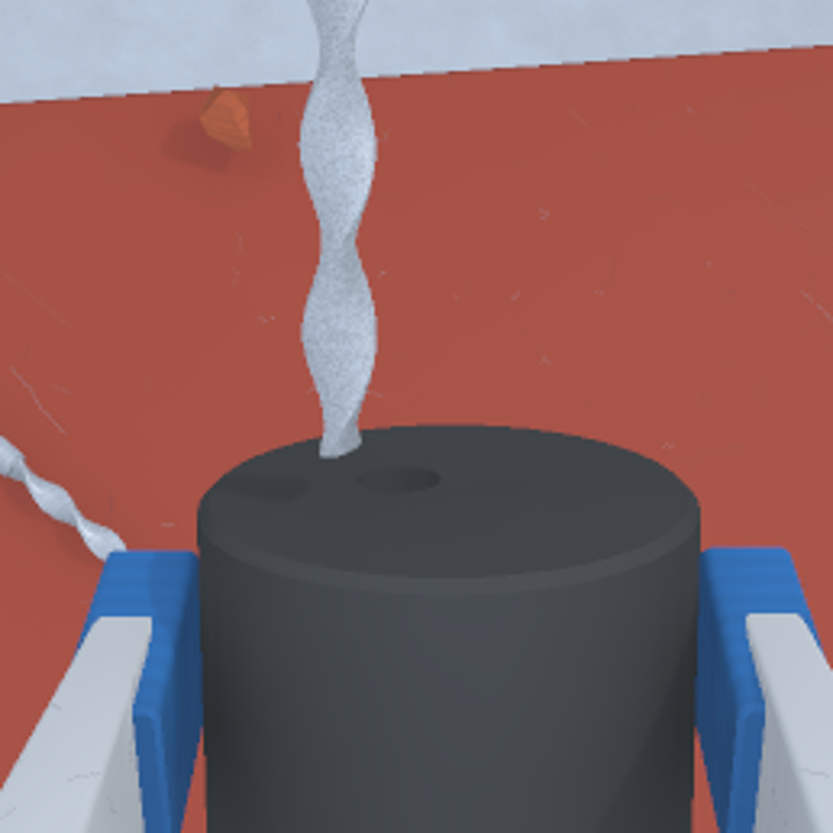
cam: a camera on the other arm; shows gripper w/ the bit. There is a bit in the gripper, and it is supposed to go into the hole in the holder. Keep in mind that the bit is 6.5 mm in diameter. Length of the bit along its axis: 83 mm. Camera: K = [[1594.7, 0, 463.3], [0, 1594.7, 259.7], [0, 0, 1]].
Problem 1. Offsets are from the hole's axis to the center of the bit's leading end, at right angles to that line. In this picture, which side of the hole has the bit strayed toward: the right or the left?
It has strayed toward the left.
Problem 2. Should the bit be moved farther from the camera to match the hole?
Yes
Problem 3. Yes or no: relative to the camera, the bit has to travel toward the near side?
No
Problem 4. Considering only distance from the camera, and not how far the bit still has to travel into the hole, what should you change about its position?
Move it farther from the camera
